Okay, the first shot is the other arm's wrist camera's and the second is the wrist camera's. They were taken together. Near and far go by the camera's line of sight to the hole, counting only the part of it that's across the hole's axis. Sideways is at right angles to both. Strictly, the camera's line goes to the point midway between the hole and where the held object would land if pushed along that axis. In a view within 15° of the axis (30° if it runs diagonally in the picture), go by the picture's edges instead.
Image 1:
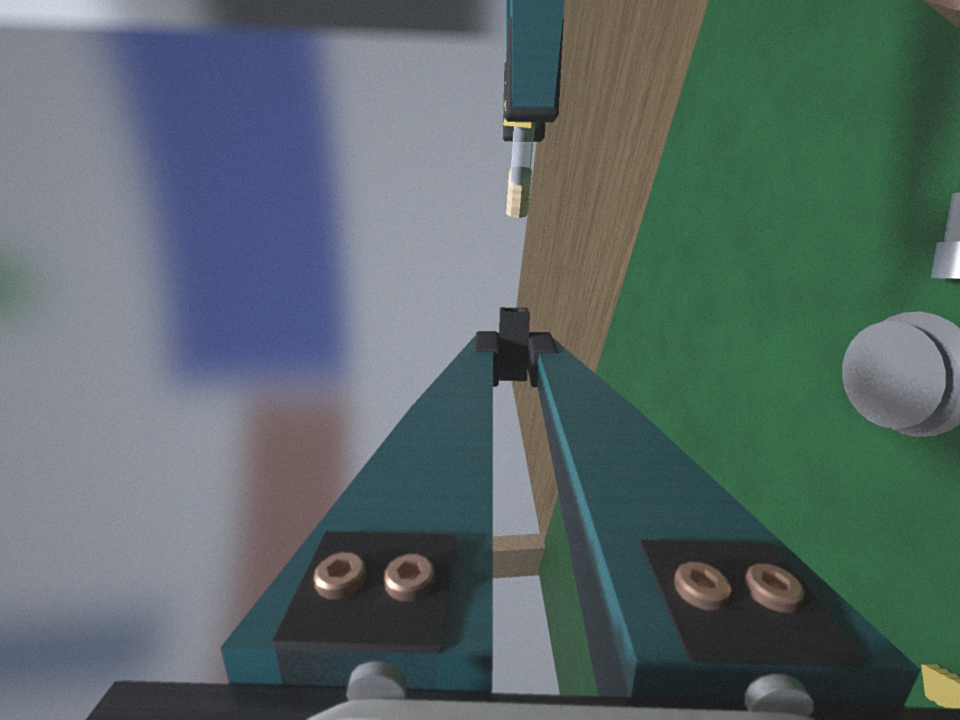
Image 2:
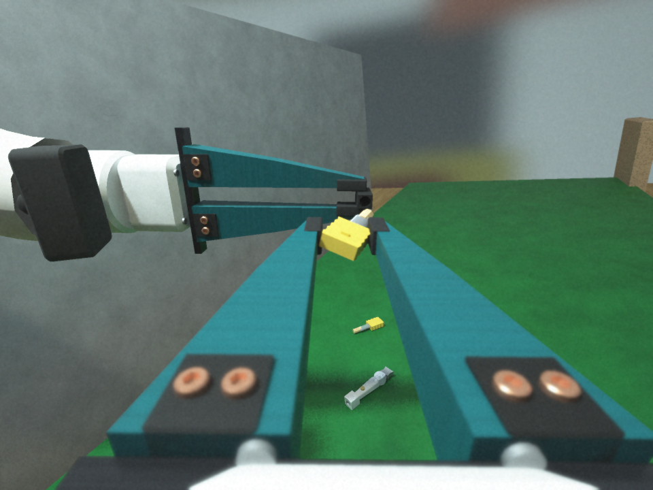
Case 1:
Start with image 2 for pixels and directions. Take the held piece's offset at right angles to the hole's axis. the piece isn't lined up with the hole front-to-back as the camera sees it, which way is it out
forward, toward the camera
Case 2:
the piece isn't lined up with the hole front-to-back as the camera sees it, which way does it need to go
back, away from the camera
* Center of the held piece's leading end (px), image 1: (517, 214)
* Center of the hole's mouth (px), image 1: (514, 309)
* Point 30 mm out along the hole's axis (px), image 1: (517, 217)
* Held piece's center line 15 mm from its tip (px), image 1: (521, 164)
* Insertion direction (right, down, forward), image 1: [-0.01, 0.96, 0.29]
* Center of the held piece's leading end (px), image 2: (368, 214)
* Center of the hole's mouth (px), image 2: (365, 201)
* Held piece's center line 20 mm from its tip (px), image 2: (357, 225)
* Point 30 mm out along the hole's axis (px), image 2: (370, 214)
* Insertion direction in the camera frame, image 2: [0.01, -0.37, 0.93]
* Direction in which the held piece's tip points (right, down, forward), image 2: [0.38, -0.37, 0.85]
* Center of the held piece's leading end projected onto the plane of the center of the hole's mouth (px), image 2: (362, 201)
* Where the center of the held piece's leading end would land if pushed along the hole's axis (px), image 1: (514, 310)
